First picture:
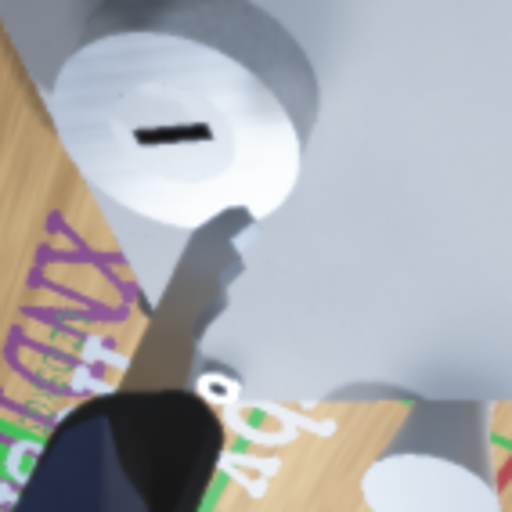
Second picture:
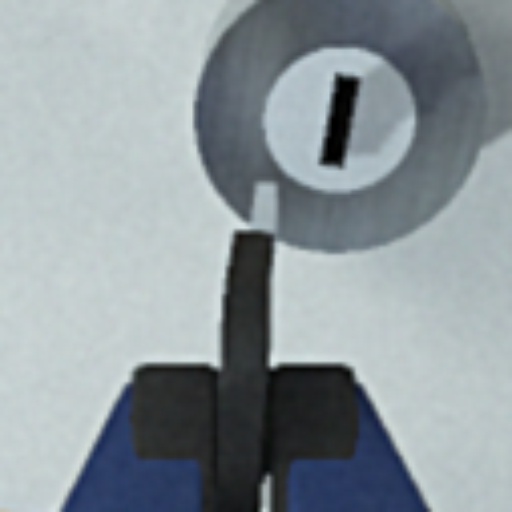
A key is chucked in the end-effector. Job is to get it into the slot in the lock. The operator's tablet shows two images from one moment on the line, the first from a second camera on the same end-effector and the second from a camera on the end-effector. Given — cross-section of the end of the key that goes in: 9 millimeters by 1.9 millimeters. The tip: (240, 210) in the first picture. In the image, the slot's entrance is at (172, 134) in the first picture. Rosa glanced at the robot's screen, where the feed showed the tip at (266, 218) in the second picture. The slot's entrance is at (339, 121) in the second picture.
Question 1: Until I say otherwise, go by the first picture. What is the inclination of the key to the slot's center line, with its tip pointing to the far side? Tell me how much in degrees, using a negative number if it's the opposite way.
-5.3
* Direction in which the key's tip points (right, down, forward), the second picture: [0.07, -0.47, 0.88]
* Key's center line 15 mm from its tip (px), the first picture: (192, 314)
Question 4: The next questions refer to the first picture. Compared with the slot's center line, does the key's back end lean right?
No
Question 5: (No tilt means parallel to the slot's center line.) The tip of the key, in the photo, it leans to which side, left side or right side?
right
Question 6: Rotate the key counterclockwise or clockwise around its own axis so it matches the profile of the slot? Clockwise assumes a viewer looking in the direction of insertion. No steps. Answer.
Clockwise
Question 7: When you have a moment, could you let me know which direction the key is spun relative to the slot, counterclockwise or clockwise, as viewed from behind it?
Counterclockwise
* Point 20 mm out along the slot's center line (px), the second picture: (348, 205)
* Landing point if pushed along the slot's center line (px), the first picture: (257, 168)
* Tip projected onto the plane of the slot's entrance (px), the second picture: (267, 190)
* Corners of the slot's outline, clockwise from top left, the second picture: (335, 72), (361, 76), (343, 168), (318, 165)
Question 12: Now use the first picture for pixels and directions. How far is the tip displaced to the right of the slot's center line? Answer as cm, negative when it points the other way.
1.03
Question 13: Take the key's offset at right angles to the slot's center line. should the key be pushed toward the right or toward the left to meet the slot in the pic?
toward the left
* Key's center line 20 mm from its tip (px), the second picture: (257, 296)
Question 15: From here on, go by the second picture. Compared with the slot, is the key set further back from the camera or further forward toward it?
Further back
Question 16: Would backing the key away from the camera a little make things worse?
Yes
